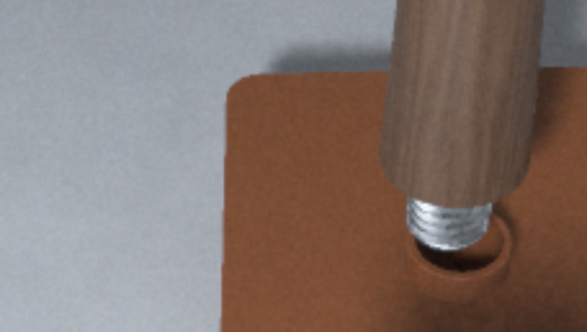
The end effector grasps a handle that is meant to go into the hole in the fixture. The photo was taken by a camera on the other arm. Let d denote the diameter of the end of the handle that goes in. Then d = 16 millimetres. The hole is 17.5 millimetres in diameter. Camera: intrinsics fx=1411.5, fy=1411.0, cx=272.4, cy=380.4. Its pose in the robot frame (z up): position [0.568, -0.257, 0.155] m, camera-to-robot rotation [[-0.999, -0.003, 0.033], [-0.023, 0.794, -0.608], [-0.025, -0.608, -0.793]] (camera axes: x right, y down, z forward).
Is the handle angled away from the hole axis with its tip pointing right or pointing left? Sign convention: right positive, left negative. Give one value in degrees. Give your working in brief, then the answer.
Tip at (447, 221)
30 mm back along its center line: (460, 100)
If it were straight, that would be at (460, 100)
The difference has a component of 0.0 px left
At about 5.83 px/mm, that's 0.0 / 5.83 = 0.0 mm
Its rear end leans asin(0.0 / 30) = 0° that way
Answer: 0
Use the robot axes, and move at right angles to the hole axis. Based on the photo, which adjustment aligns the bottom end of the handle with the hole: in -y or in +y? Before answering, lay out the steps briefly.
Move right ≈ 2.6 mm, along [-0.99, 0.13, 0.00]
Move away from the camera ≈ 3.2 mm, along [-0.13, -0.99, 0.00]
y: 2.6 × 0.13 + 3.2 × -0.99 = -2.8 mm
Answer: -y
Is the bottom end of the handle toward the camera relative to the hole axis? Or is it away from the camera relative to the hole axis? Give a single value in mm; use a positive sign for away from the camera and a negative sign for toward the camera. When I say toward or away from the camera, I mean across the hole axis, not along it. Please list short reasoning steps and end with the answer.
Tip at (447, 221), hole at (459, 238)
Gap along the axis ≈ 7.7 mm
Pushed straight in, it lands at (444, 249)
Its miss has a component of 11.9 px toward the camera
Scale that way ≈ 3.77 px/mm
Offset = 11.9 / 3.77 = 3.2 mm
Answer: -3.2
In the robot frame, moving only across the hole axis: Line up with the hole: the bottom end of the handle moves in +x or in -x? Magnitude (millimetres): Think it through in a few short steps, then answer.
Move right ≈ 2.6 mm, along [-0.99, 0.13, 0.00]
Move away from the camera ≈ 3.2 mm, along [-0.13, -0.99, 0.00]
x: 2.6 × -0.99 + 3.2 × -0.13 = -3.0 mm
Answer: 3.0 mm -x
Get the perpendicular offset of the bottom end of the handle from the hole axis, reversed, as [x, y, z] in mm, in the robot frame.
[-3.0, -2.8, 0.0]
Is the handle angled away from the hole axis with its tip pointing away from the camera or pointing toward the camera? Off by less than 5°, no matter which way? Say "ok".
ok
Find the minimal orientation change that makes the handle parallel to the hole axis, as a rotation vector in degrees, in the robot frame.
[0, 0, 0]
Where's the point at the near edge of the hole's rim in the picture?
(455, 271)
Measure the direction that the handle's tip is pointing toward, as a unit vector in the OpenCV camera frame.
[0.02, 0.61, 0.79]
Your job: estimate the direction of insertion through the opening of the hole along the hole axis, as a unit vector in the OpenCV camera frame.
[0.02, 0.61, 0.79]
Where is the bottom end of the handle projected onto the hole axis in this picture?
(462, 211)
